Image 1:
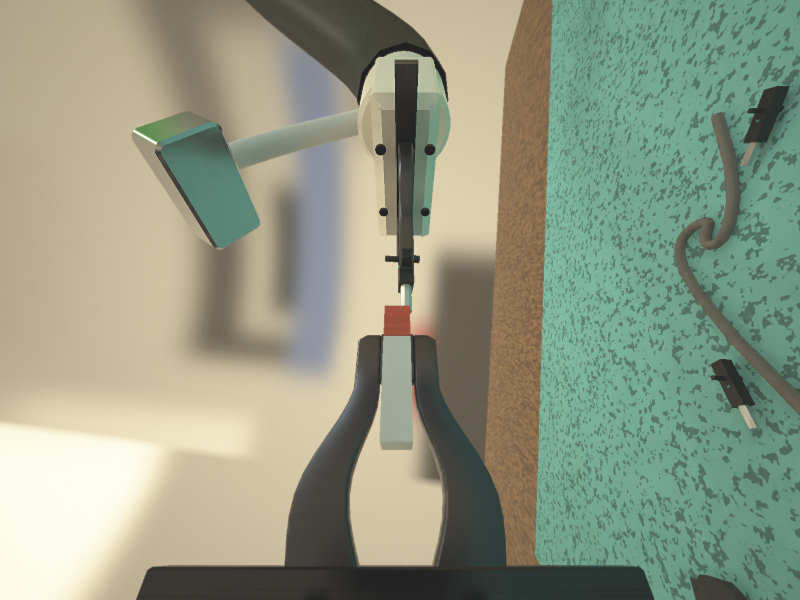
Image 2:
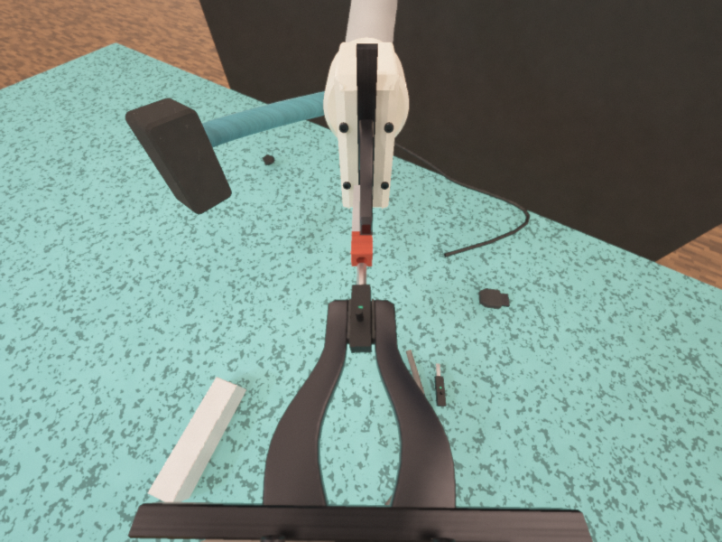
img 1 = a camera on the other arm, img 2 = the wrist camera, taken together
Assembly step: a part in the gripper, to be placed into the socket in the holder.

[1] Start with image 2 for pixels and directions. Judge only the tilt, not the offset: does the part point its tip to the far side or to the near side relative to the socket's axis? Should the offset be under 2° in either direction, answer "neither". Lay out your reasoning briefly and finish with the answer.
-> If it were straight, the part would be seen about 51° from end-on
It's seen about 51° from end-on
Its rear end leans 51 - 51 = 0°
Final answer: neither
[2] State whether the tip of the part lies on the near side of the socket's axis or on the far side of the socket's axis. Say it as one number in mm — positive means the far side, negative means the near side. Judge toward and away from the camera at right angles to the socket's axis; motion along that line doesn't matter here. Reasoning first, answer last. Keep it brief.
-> Image 2: tip at [361, 265], socket at [361, 260]
Image 1: tip at [406, 311], socket at [397, 312]
Let g be the gap along the axis, d the offset away from image 2's camera, and s the offset to the right in image 2
s ≈ 0.1 mm
In image 2 it looks 2.1 mm out along the axis: 0.77 g + 0.64 d = 2.1
In image 1 it looks 3.1 mm across the axis (right is positive): 1.0 d + 0.02 s = 3.1
Solving: g = 0.2 mm, d = 3.1 mm
Final answer: 3.1
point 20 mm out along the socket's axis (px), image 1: [397, 269]
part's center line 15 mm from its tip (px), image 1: [405, 279]
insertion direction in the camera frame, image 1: [0.00, 0.79, -0.62]
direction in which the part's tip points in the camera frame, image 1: [0.00, 0.79, -0.62]
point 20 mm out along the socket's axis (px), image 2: [361, 304]
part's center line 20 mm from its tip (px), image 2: [361, 309]
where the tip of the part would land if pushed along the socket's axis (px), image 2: [361, 265]
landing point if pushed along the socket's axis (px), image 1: [406, 312]
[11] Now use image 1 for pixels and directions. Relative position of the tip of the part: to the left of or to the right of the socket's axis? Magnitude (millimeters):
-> 3.1 mm right
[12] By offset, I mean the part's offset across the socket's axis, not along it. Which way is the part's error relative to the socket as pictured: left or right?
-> Right
